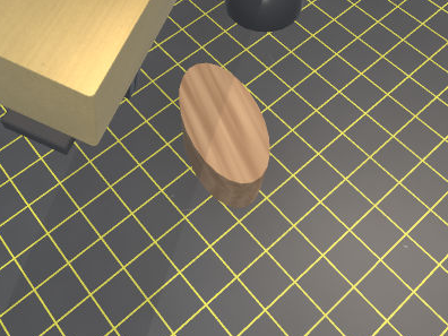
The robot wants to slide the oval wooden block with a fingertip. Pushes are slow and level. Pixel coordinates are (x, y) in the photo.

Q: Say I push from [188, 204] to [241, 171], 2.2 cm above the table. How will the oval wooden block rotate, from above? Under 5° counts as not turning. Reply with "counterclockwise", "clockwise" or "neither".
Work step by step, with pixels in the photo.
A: In the photo, it goes mostly right.
The center of mass is at [221, 136].
The push's line passes below the center of mass.
Pushing right, below the center of mass, turns it counterclockwise.
Answer: counterclockwise
